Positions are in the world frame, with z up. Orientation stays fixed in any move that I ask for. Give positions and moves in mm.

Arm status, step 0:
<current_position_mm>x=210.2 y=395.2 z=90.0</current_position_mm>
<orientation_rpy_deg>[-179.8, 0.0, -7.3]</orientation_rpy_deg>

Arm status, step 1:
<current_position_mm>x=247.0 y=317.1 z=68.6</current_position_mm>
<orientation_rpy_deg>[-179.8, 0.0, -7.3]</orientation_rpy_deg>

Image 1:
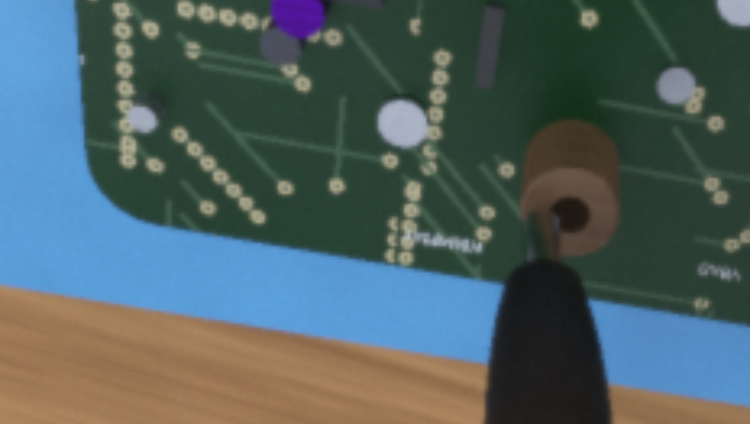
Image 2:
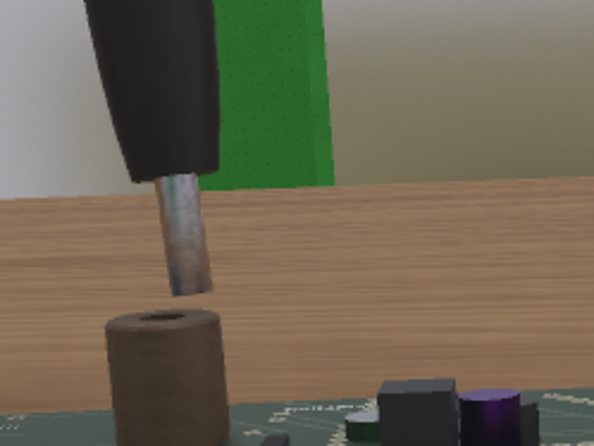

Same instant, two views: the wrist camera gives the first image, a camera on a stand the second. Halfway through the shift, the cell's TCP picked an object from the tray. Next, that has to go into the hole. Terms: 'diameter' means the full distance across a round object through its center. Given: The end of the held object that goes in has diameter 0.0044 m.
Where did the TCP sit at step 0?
x=210.2 y=395.2 z=90.0
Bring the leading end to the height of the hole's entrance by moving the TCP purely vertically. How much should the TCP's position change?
x=0.0 y=0.0 z=-2.1
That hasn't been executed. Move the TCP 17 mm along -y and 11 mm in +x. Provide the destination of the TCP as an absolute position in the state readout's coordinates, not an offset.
x=258.0 y=300.1 z=68.6
